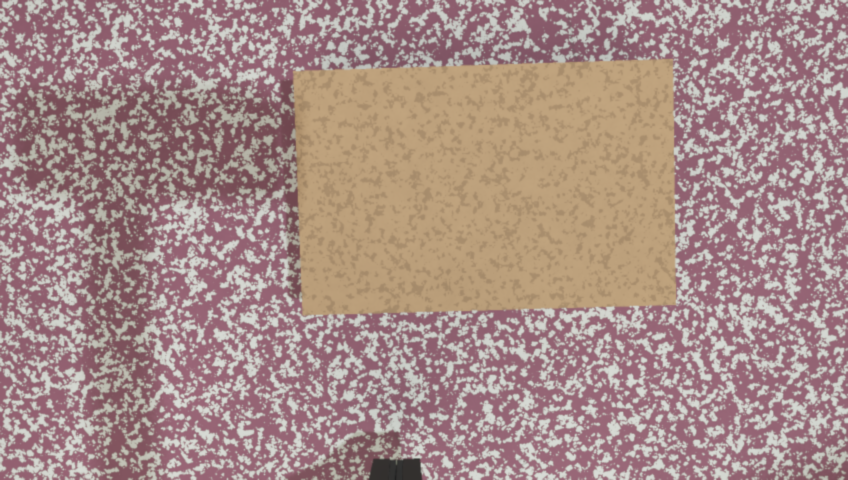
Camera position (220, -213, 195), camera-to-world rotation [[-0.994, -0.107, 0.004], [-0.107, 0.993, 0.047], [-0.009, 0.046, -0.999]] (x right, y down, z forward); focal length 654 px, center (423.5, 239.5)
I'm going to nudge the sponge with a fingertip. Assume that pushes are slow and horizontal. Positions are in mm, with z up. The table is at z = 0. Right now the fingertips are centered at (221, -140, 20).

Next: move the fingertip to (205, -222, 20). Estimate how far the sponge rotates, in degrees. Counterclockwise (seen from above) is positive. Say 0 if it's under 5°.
0

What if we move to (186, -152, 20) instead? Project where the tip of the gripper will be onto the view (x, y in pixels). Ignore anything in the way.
(529, 447)
